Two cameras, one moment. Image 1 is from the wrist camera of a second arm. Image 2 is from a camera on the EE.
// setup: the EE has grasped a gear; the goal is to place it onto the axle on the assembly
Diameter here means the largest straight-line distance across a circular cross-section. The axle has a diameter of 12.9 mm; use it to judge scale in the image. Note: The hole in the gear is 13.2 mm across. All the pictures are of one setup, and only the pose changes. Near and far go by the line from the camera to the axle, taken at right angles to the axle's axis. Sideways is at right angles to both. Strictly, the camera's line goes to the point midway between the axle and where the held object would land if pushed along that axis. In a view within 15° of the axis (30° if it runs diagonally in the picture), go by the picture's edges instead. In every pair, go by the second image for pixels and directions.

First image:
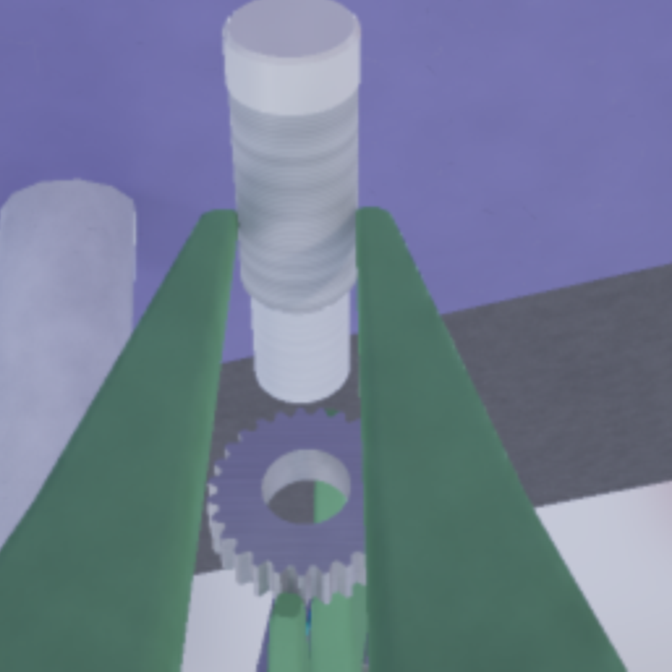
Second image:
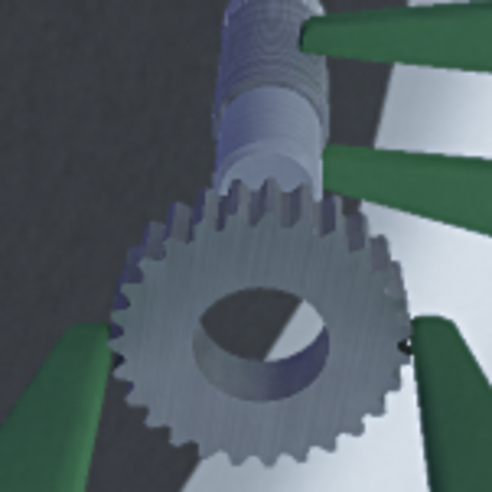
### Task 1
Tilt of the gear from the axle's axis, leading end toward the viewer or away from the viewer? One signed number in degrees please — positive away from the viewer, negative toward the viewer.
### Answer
0

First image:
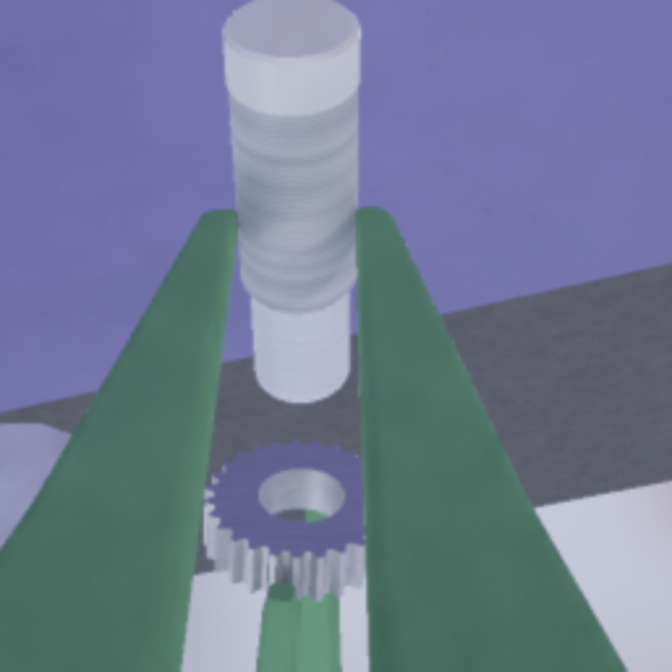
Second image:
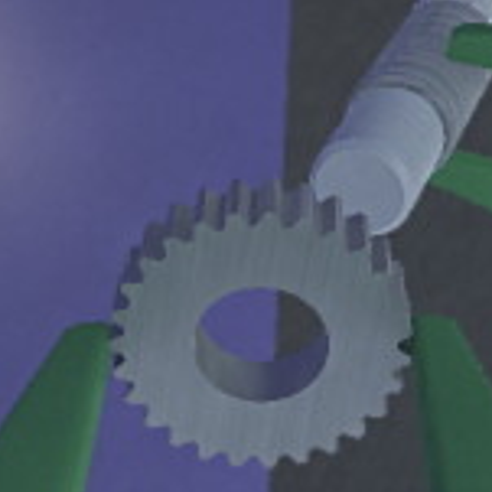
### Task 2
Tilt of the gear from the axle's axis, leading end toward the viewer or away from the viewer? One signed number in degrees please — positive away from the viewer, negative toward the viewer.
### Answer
9

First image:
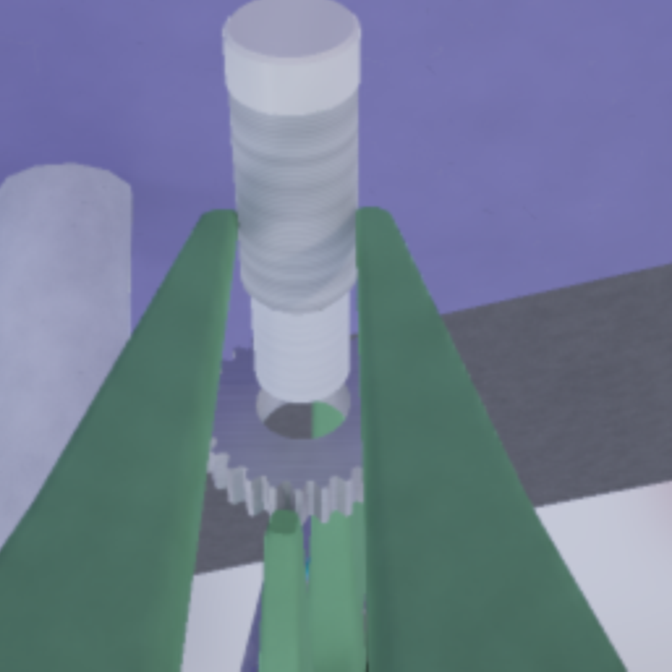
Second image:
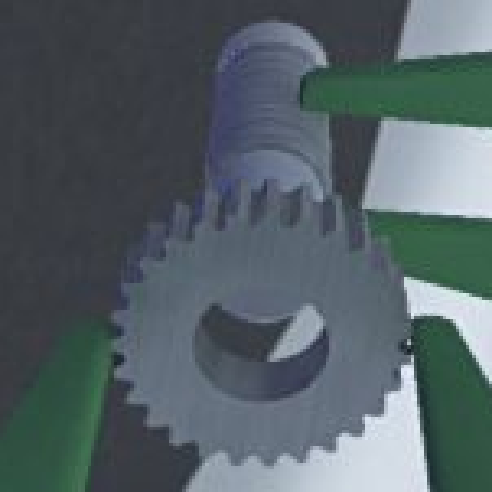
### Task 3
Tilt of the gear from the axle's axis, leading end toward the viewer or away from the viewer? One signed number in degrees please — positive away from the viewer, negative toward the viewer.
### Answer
0
